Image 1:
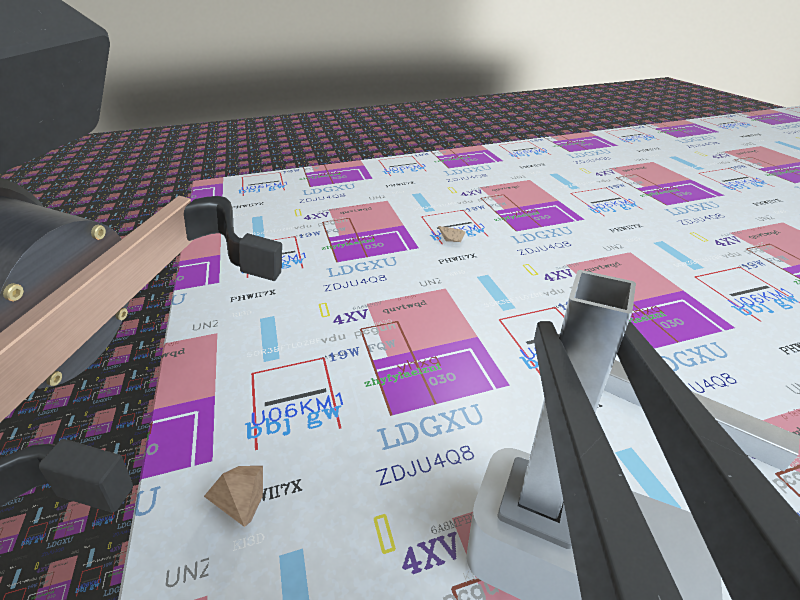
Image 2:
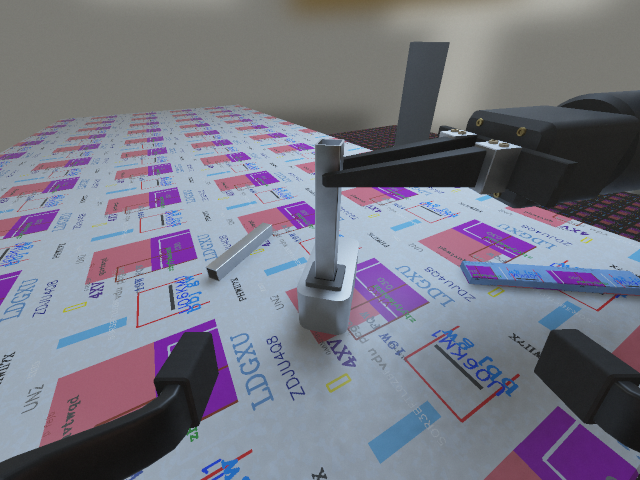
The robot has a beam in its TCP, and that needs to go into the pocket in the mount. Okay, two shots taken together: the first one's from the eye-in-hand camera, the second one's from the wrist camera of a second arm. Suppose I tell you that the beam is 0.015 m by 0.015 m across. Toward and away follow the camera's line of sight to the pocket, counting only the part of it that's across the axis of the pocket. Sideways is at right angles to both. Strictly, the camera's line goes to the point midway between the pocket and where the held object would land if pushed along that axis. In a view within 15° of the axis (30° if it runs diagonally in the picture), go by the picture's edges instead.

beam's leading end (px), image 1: [541, 494]
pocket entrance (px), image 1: [542, 496]
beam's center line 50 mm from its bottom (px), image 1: [565, 414]
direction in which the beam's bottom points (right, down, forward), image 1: [0.03, 0.79, 0.61]
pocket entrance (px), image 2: [326, 273]
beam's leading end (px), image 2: [326, 272]
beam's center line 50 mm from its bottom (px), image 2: [327, 218]
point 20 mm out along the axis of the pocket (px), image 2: [326, 253]
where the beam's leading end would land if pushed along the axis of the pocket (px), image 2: [326, 273]
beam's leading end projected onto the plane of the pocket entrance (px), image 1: [541, 495]
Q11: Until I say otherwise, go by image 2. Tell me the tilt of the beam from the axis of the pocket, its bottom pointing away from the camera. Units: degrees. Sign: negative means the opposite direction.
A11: 0
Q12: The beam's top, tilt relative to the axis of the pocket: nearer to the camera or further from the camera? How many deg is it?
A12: 0°
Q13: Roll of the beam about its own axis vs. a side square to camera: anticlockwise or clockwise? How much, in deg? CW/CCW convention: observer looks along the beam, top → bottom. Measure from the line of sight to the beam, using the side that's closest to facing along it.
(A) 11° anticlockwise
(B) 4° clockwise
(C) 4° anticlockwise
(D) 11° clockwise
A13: D
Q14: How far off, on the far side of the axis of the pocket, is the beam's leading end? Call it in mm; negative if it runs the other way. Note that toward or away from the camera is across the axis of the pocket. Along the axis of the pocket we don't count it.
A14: -0.5
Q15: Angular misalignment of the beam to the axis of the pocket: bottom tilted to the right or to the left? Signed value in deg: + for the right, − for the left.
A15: -1
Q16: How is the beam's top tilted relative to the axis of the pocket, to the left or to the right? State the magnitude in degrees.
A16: right, 1°
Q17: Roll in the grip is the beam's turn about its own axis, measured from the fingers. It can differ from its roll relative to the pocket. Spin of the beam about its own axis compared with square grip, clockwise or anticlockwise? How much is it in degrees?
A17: clockwise, 25°
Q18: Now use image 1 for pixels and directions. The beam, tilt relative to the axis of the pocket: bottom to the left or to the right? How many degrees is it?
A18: 0°
